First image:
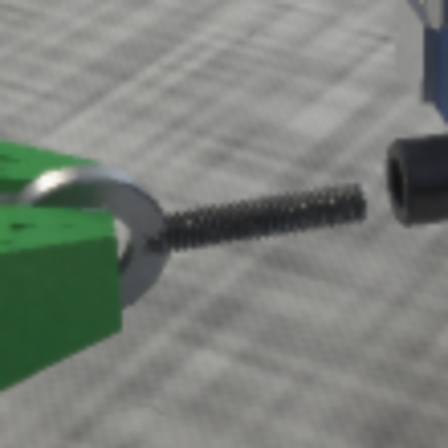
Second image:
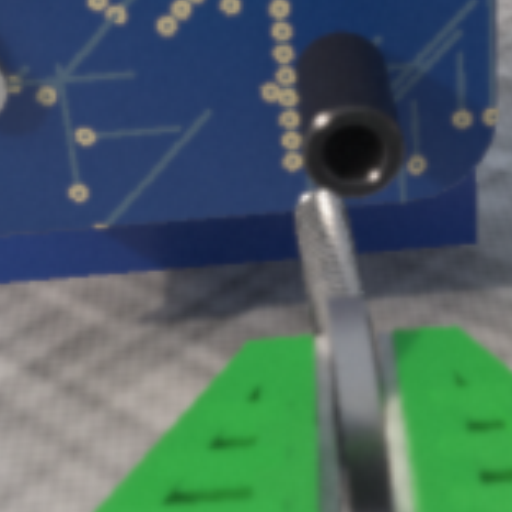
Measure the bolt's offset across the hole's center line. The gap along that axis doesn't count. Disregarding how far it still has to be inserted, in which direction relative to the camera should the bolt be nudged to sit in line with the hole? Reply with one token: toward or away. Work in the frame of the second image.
toward
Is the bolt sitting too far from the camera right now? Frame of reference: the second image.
Yes
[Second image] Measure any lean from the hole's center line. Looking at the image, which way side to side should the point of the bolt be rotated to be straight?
Right
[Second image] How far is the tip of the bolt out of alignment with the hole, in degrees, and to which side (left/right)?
2 degrees, left
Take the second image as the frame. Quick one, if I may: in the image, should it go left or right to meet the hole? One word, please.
right
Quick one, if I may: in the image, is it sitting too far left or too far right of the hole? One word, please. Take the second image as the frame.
left
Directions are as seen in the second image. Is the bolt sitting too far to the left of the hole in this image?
Yes
